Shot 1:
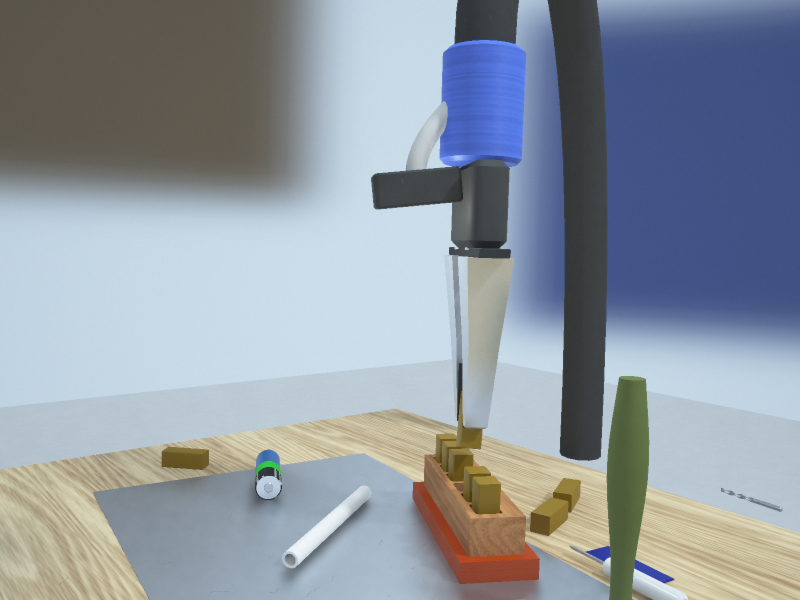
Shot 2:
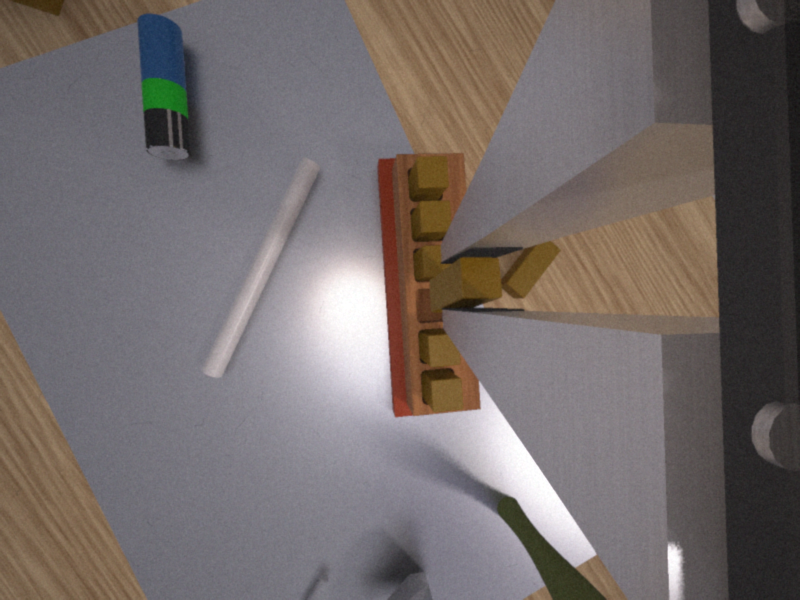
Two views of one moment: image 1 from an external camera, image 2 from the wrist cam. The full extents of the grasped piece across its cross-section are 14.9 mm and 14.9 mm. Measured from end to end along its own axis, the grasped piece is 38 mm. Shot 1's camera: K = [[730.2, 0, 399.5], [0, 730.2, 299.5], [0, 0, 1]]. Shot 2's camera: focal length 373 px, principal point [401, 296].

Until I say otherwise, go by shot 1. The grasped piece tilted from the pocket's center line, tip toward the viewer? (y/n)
yes
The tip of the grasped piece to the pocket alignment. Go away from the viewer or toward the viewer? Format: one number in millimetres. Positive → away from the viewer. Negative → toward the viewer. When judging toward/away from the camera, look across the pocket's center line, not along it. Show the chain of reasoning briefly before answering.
Shot 1: tip at [468, 447], pocket at [468, 486]
Shot 2: tip at [445, 295], pocket at [433, 305]
Let g be the gap along the axis, d the offset away from shot 1's camera, and s the offset to the right in shot 1
s ≈ -0.8 mm
In shot 1 it looks 26.9 mm out along the axis: 0.95 g + 0.32 d = 26.9
In shot 2 it looks -4.3 mm across the axis (down is positive): -0.98 d + 0.19 s = -4.3
Solving: g = 26.9 mm, d = 4.2 mm
Final answer: -4.2
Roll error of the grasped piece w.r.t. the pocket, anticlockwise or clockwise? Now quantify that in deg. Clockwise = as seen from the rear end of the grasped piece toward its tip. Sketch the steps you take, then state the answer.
Across its tip, its midline runs from [457, 446] to [478, 448]
Matched to the pocket, that would run from [458, 446] to [478, 448]
So it's rolled about 2° clockwise
Final answer: 2° clockwise
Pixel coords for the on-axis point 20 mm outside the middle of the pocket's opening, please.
[469, 458]
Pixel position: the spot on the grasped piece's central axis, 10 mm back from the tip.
[469, 432]
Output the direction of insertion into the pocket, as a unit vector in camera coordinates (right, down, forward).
[-0.03, 1.00, 0.08]
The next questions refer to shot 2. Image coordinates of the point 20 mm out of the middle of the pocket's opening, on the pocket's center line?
[442, 305]
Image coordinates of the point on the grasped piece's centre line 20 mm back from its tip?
[462, 287]
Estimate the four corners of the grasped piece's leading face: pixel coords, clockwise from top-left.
[428, 279], [460, 279], [462, 312], [430, 312]
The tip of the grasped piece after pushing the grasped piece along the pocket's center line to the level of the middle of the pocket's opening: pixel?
[433, 296]
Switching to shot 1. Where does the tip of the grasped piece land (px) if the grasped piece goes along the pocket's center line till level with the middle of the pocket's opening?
[466, 484]
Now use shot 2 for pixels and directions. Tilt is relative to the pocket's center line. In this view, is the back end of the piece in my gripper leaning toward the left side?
No
